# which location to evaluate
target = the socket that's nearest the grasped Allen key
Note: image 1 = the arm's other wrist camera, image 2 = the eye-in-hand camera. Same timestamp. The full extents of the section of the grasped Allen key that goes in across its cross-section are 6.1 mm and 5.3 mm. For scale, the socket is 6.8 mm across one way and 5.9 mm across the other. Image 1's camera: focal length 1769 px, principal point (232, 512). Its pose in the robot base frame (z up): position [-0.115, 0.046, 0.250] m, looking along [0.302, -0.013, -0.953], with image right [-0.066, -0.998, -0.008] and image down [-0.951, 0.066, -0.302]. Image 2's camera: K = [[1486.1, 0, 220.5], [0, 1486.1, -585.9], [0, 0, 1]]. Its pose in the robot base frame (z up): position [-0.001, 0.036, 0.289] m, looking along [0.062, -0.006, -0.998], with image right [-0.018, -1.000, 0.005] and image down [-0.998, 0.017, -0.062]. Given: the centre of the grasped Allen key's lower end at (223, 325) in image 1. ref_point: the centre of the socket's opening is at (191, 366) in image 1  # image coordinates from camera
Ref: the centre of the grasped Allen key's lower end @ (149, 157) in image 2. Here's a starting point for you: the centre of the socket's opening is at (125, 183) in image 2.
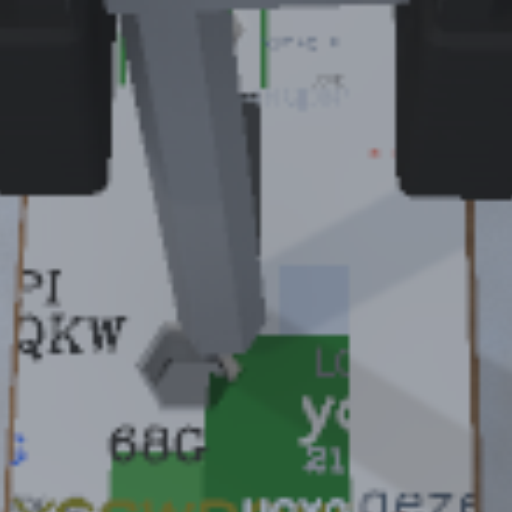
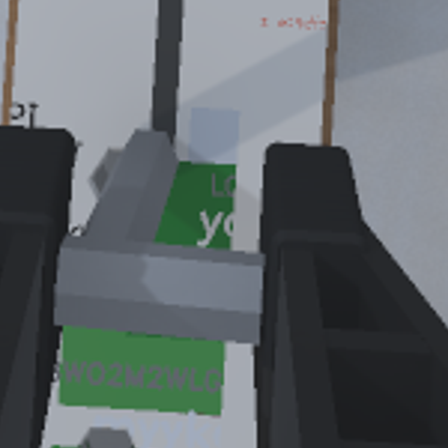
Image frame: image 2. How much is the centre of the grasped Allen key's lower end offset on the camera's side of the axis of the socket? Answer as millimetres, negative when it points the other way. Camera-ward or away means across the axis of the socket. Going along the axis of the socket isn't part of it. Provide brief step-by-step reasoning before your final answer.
Image 2: tip at (149, 157), socket at (125, 183)
Image 1: tip at (223, 325), socket at (191, 366)
Let g be the gap along the axis, d the offset away from image 2's camera, and s the offset to the right in image 2
s ≈ 2.0 mm
In image 2 it looks -2.5 mm out along the axis: 0.41 g + 0.91 d - 0.01 s = -2.5
In image 1 it looks 2.6 mm out along the axis: 0.38 g - 0.91 d - 0.13 s = 2.6
Solving: g = 0.5 mm, d = -2.9 mm
Final answer: 2.9

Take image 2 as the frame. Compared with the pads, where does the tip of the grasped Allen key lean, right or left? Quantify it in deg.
Right, 4 degrees

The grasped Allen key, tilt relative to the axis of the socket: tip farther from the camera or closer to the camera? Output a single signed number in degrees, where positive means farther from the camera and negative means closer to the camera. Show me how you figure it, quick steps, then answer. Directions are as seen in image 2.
Tip at (149, 157)
30 mm back along its center line: (109, 258)
If it were straight, that would be at (132, 322)
The difference has a component of 58.2 px closer to the camera
At about 13.0 px/mm, that's 58.2 / 13.0 = 4.5 mm
Its rear end leans asin(4.5 / 30) = 9° that way, so its tip points farther from the camera
Final answer: 9

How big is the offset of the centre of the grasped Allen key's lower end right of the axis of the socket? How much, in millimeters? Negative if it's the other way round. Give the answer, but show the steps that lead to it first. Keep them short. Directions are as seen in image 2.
Tip at (149, 157), socket at (125, 183)
Gap along the axis ≈ 0.6 mm
Pushed straight in, it lands at (149, 155)
Its miss has a component of 20.2 px right
Scale that way ≈ 10.01 px/mm
Offset = 20.2 / 10.01 = 2.0 mm
Final answer: 2.0

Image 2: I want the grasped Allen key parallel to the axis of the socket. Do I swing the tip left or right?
Left

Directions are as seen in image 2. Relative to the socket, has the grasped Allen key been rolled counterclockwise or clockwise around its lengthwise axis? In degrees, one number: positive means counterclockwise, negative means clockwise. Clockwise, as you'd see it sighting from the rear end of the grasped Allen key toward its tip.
0

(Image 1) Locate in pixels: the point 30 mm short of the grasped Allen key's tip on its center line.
(176, 25)

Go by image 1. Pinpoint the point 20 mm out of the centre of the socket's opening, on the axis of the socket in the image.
(180, 235)

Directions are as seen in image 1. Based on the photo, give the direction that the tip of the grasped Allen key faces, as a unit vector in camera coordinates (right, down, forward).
[0.08, 0.44, 0.89]

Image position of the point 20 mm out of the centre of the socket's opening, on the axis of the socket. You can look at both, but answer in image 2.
(112, 288)

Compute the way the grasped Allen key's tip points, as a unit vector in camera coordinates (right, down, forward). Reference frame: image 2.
[0.06, 0.22, 0.97]

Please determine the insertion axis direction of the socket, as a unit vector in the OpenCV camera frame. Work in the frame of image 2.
[0.00, 0.06, 1.00]

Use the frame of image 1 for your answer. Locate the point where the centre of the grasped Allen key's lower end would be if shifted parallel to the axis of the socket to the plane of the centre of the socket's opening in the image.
(223, 328)
